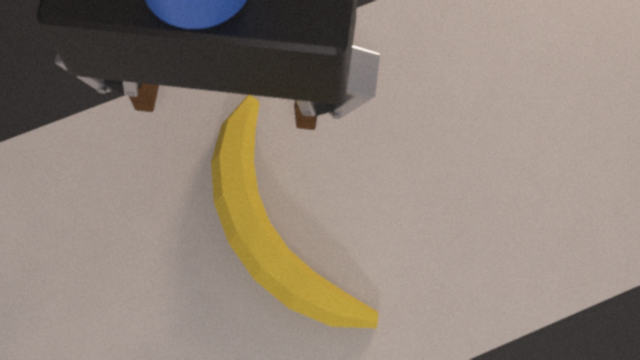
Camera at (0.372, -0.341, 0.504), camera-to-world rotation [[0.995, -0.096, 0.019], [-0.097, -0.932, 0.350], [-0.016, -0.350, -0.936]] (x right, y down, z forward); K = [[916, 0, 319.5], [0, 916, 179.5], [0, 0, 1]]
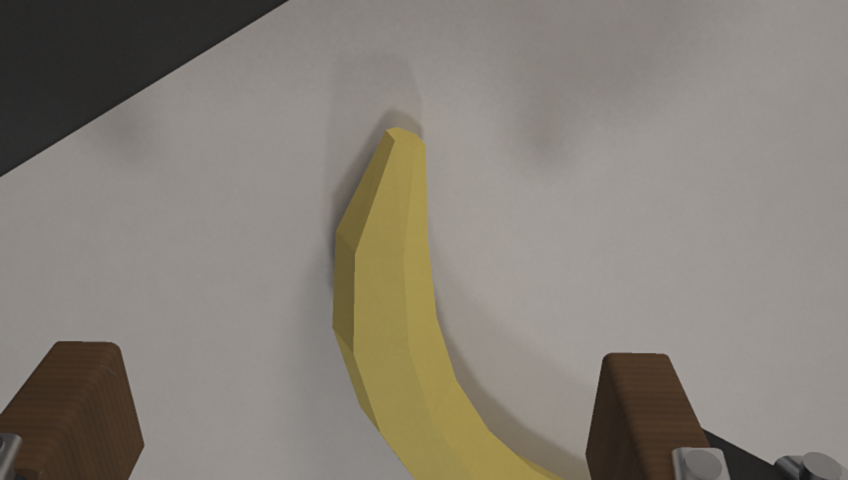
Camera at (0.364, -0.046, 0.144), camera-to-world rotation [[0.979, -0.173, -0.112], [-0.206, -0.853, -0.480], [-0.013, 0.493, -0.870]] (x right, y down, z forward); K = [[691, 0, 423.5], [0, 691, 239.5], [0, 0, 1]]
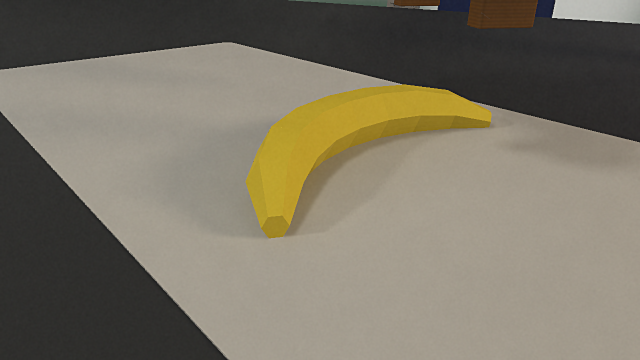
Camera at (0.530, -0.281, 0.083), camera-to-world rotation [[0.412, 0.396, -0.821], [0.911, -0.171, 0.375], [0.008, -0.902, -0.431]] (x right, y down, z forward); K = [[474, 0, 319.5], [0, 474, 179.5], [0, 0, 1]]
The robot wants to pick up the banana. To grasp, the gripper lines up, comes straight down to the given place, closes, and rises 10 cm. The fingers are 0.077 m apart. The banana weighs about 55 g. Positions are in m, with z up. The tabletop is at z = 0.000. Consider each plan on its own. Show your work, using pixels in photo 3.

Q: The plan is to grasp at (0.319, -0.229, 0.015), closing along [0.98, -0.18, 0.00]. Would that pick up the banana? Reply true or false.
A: Open fingertips: (226, 91) and (239, 141)
Their height above the table: 0.015 m
Way in: a finger hits the banana at (270, 130).
Answer: false

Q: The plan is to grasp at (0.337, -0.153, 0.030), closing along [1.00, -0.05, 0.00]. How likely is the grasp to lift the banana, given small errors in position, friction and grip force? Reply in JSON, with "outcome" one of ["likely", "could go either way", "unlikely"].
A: Open fingertips: (360, 60) and (441, 95)
Their height above the table: 0.030 m
Way in: clear.
Between the pads: nothing. They close 0.007 m short of it.
Answer: {"outcome": "unlikely"}
